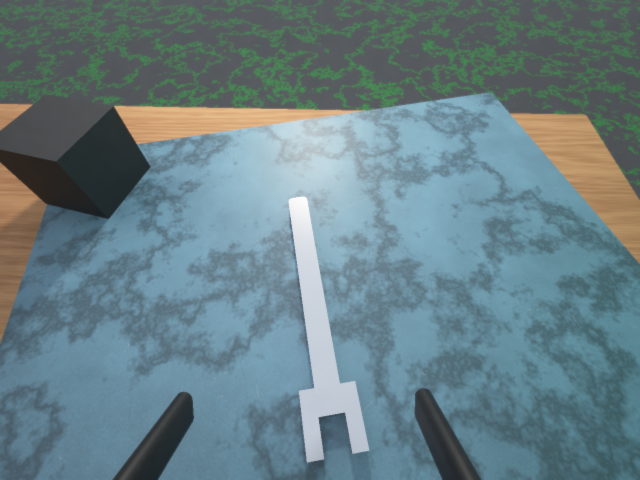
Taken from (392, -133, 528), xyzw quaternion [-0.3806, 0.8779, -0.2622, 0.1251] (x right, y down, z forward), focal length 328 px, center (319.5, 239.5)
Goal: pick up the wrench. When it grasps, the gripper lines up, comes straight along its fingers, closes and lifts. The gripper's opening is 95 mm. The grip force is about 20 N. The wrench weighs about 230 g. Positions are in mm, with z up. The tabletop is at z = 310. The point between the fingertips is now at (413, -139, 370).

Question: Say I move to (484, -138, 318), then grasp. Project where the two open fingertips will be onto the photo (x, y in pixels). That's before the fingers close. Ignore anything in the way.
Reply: (164, 330) and (308, 328)

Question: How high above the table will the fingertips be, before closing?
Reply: 8 mm

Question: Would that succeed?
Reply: No

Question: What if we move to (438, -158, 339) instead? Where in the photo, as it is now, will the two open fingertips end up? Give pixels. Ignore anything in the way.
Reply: (219, 351) and (387, 349)

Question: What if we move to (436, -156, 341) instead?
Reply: (218, 357) and (388, 354)

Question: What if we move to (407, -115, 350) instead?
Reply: (169, 464) and (381, 461)

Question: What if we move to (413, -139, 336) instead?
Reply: (216, 414) and (399, 412)

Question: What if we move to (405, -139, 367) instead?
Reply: (207, 422) and (427, 419)

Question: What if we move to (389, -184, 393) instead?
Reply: (304, 362) and (546, 358)
